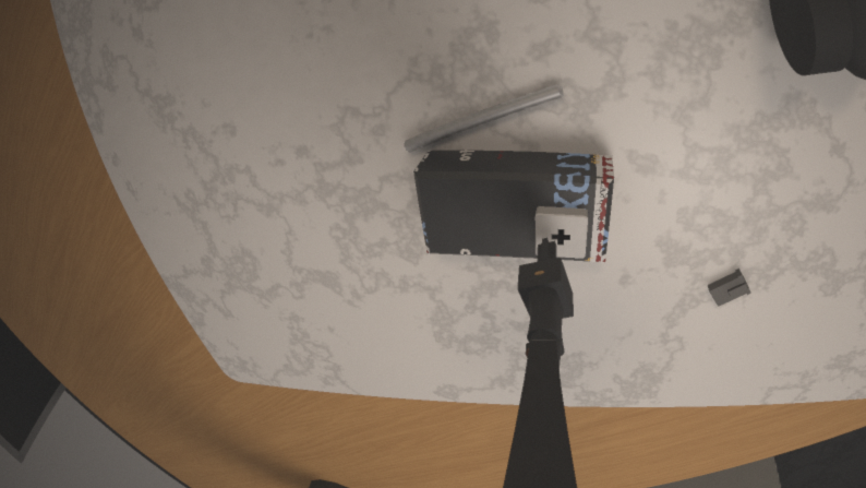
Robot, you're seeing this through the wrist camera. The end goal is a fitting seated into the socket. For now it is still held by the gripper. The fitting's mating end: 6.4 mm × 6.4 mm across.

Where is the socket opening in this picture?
x=560, y=237
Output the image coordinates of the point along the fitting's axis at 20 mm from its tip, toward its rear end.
x=546, y=285
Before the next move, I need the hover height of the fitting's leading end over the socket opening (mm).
3.3
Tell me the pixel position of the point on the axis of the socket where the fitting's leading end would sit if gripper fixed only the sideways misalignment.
x=560, y=242
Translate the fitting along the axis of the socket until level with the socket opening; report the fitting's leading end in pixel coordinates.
x=547, y=239
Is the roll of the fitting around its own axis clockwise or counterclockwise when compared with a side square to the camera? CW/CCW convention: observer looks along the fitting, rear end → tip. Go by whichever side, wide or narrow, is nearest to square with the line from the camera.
counterclockwise
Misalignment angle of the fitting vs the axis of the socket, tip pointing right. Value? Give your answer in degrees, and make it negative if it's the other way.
-4
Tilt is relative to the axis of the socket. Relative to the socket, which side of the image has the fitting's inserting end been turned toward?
Left
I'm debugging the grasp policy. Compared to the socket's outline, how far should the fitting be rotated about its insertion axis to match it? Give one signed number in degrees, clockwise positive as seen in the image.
16°
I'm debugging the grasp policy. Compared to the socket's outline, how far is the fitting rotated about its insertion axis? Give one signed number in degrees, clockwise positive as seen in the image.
-16°
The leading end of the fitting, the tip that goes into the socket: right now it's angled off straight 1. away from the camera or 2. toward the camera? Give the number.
2
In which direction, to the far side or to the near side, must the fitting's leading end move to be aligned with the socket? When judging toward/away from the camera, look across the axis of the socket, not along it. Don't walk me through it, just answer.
near side
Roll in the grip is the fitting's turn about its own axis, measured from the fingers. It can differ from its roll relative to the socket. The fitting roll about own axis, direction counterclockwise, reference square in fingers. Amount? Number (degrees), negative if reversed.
+15
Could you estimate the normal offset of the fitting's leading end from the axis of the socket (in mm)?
4.7
